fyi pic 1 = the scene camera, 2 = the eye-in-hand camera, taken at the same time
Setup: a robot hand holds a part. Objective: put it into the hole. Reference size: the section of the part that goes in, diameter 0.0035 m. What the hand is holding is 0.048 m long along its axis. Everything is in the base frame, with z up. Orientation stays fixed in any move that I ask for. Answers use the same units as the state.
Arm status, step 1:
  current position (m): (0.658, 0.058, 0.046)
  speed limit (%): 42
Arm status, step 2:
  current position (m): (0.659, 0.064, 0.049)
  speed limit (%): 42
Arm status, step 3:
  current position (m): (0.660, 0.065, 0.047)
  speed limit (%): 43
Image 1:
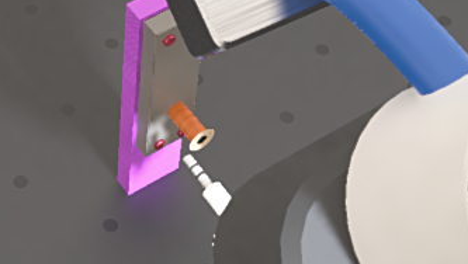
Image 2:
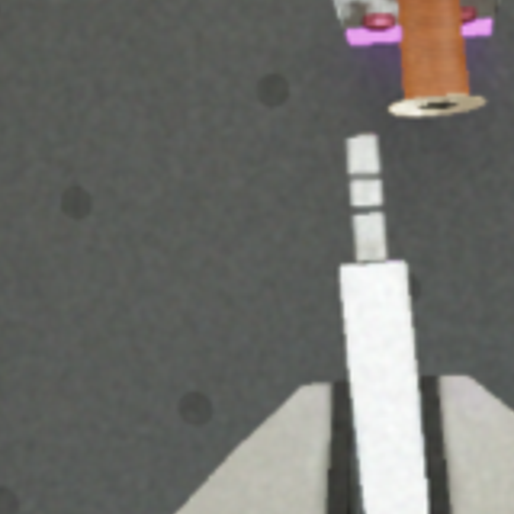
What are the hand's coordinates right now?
(0.660, 0.065, 0.047)
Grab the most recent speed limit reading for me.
43%
